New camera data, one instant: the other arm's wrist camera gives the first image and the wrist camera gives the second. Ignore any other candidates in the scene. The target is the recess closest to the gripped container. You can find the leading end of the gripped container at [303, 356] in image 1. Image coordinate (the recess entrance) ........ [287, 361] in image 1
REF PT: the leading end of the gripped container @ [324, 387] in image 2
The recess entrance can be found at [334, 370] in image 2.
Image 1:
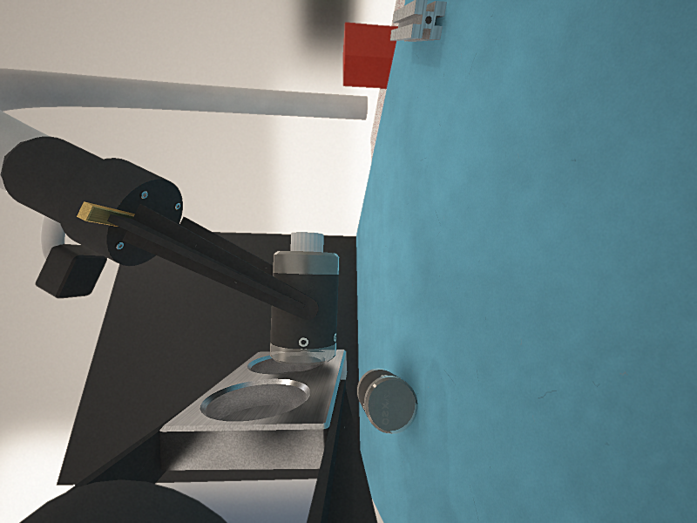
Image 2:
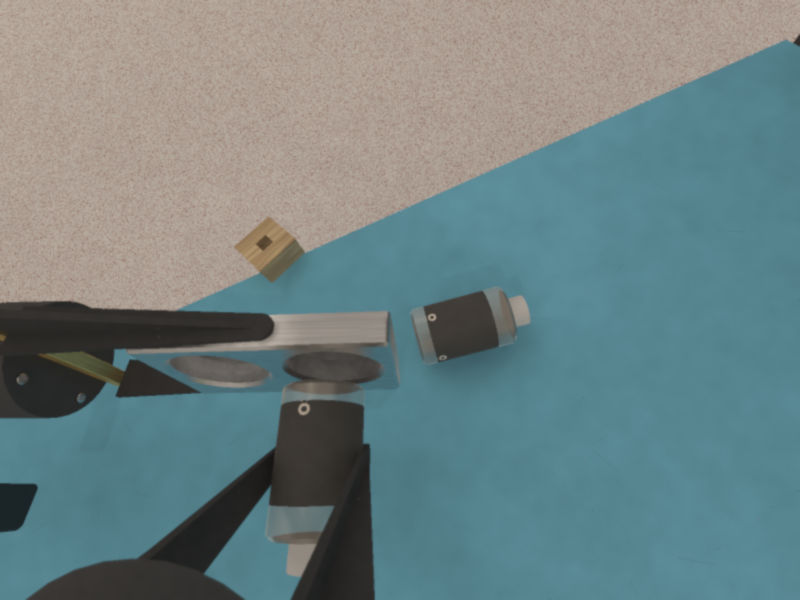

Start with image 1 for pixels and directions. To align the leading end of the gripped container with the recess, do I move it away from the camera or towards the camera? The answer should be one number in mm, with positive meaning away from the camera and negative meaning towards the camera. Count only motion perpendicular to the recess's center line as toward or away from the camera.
9.8

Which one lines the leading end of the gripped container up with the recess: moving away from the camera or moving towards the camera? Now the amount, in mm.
away, 9.8 mm

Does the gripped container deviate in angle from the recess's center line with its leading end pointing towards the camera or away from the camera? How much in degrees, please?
away, 1 deg

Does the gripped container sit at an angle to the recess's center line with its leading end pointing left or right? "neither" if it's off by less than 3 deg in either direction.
left

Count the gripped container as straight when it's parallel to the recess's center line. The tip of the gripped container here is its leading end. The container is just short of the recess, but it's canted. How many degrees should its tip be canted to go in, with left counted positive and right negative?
-4°
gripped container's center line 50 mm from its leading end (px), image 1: [306, 276]
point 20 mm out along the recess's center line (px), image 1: [286, 330]
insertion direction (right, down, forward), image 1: [0.04, 1.00, -0.03]
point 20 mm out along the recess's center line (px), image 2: [331, 411]
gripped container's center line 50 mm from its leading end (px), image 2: [316, 498]
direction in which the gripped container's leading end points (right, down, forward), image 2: [-0.01, -0.90, 0.43]
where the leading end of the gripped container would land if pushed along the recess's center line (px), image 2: [325, 378]
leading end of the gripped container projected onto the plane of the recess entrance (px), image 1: [303, 364]
